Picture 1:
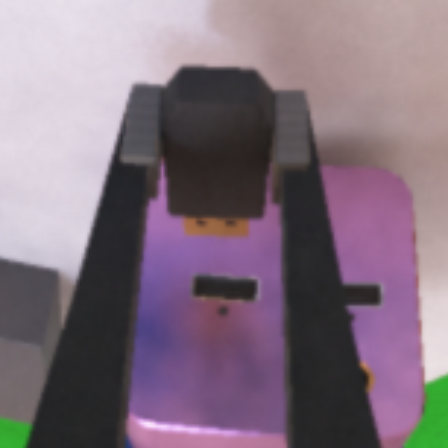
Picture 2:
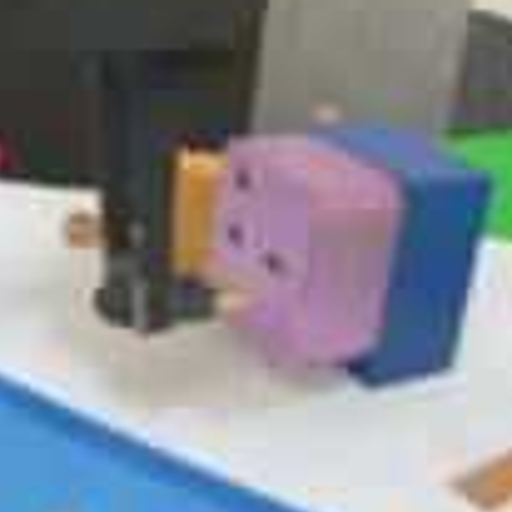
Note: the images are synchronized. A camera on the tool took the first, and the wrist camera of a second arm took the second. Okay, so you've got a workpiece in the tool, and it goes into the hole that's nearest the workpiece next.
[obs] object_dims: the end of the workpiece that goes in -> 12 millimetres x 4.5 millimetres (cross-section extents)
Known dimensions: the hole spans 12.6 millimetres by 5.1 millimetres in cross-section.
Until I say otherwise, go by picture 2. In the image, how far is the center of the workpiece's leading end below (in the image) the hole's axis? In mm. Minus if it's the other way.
+6.8
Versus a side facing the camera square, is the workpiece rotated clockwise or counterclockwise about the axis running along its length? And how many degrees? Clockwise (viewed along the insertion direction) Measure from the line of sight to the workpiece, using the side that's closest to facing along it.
Unclear from this view: probably between 71° clockwise and 14° clockwise. A closer look or another angle would help.
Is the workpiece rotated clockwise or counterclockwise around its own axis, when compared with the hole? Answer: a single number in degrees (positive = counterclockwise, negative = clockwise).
+3
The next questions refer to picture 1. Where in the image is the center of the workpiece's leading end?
(216, 226)
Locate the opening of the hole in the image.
(224, 287)
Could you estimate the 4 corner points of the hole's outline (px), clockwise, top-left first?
(193, 274), (257, 279), (256, 301), (191, 296)
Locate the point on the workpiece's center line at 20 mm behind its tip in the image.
(216, 173)
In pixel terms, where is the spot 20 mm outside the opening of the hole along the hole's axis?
(225, 240)
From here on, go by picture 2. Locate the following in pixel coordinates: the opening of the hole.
(273, 265)
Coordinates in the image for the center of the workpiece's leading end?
(237, 292)
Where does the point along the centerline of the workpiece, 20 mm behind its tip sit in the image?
(180, 298)
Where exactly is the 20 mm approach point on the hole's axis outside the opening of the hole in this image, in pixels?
(218, 272)
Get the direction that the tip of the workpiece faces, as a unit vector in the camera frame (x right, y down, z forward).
[0.86, -0.03, 0.51]
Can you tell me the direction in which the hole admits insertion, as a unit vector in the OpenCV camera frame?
[0.86, -0.07, 0.51]
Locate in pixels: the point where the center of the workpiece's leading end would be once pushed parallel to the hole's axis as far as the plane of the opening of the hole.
(274, 286)
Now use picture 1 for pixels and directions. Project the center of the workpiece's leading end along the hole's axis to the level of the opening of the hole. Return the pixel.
(216, 258)
